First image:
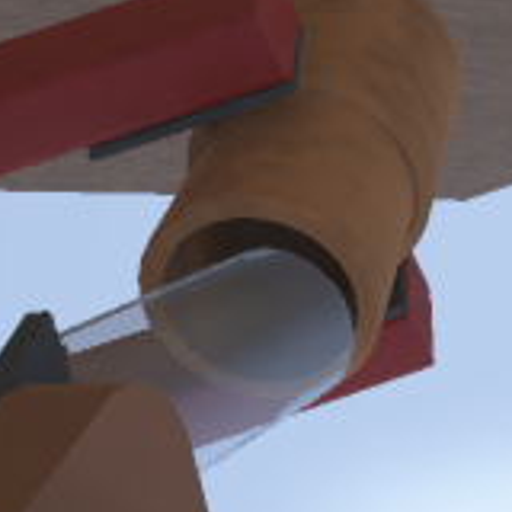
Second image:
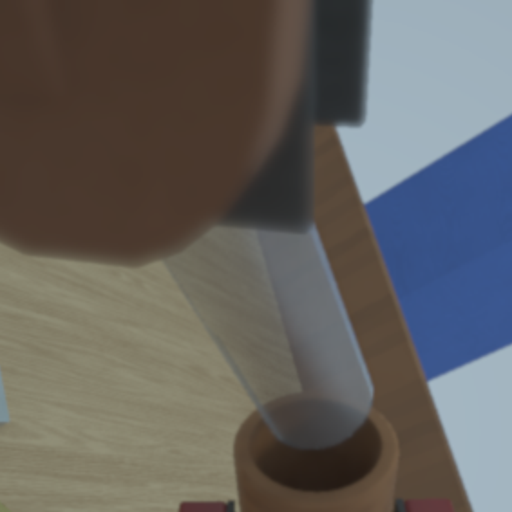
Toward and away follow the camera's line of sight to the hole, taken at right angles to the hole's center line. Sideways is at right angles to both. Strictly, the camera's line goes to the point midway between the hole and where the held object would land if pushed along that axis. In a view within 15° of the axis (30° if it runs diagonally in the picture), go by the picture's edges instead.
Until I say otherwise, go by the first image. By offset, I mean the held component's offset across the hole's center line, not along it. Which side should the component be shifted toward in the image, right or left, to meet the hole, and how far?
Left, 2.2 mm
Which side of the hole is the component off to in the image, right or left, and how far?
Right, 2.2 mm
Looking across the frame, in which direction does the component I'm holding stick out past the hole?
To the right.
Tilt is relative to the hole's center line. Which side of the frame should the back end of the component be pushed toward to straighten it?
Right
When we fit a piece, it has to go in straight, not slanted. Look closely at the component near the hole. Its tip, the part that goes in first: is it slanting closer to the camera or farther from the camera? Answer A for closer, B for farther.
B
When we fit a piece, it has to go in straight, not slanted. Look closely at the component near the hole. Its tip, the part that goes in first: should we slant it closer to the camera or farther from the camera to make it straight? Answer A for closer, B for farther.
A
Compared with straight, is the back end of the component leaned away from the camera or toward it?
Toward the camera
